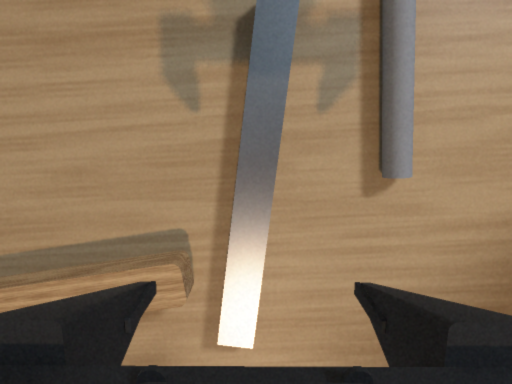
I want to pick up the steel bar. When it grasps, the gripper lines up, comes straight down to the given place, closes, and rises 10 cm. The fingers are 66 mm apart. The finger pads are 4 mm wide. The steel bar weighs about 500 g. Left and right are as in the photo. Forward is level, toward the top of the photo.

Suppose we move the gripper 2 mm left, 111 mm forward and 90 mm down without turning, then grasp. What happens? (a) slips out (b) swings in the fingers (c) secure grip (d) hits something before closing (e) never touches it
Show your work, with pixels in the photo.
Open fingertips: [193, 25] and [310, 26]
Their height above the table: 6 mm
Way in: clear.
The fingers overlap it by 8 mm from their tips.
Width at the pads: 22 mm
Once gripped, the pads press on it head-on.
Weight: about 500 g
Center of mass: [254, 185], 91 mm horizontally from the middle of where it's gripped
That's more twist than the pads can resist.
Answer: b

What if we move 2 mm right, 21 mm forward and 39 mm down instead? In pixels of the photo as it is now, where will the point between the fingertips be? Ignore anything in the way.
[259, 202]

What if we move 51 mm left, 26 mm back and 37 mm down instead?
[145, 301]
